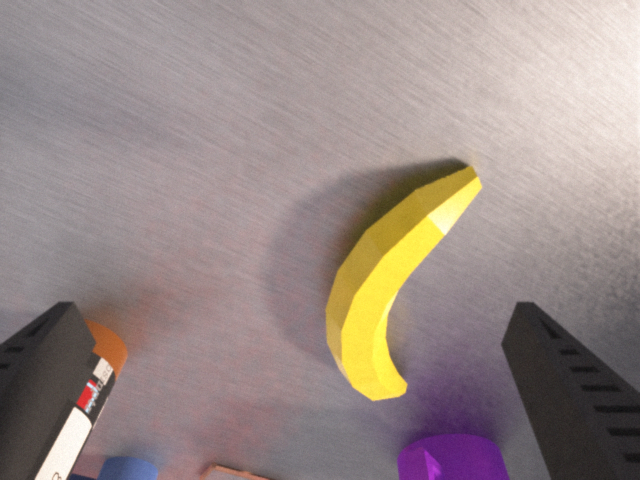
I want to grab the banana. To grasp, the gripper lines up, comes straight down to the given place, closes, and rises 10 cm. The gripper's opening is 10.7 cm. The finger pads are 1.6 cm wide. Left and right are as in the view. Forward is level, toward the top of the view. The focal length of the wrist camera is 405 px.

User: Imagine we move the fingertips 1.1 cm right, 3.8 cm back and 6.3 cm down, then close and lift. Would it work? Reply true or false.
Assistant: true

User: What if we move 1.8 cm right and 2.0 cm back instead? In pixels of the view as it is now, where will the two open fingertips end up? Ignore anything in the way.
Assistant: (171, 370) and (553, 373)

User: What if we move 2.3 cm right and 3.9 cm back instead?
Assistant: (200, 408) and (547, 412)

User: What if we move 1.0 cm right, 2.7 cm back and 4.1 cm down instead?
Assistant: (188, 289) and (475, 289)

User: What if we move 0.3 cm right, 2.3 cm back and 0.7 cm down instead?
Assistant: (132, 356) and (487, 358)

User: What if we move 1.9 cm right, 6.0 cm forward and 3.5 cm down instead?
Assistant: (151, 40) and (612, 31)

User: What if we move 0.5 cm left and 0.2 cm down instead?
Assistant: (68, 317) and (484, 317)

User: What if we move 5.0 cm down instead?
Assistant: (154, 215) and (458, 213)
